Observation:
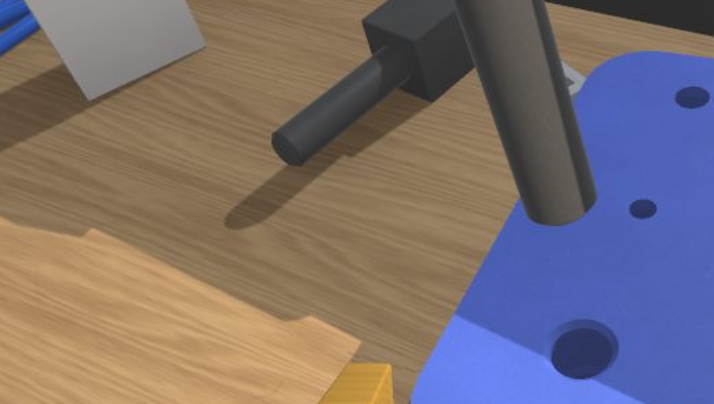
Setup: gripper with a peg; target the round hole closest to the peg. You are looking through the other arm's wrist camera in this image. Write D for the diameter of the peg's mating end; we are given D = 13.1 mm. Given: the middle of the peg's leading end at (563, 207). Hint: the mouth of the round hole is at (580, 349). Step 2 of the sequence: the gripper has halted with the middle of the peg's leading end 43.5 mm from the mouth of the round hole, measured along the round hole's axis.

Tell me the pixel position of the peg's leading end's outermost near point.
(565, 224)
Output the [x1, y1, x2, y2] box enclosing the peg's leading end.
[535, 190, 591, 226]
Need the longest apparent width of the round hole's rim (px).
63 px
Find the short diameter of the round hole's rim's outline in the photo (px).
50 px
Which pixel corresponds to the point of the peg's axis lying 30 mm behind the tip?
(515, 55)
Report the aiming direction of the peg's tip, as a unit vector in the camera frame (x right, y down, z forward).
[0.25, 0.73, 0.64]
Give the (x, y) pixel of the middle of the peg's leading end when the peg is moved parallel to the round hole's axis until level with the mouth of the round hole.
(584, 352)
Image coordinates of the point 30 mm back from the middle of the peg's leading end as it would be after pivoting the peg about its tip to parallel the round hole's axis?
(542, 67)
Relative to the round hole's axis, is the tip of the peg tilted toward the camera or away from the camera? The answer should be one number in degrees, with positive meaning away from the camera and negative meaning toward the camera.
-9.1
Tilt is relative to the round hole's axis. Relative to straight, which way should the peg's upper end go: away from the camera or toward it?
Its upper end should go toward the camera.
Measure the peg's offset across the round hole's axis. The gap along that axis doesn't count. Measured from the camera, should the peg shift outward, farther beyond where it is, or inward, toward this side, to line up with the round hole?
Outward
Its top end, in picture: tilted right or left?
left
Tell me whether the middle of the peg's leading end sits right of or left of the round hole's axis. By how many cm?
right, 0.07 cm
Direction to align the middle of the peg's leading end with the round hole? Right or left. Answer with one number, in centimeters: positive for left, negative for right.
0.07
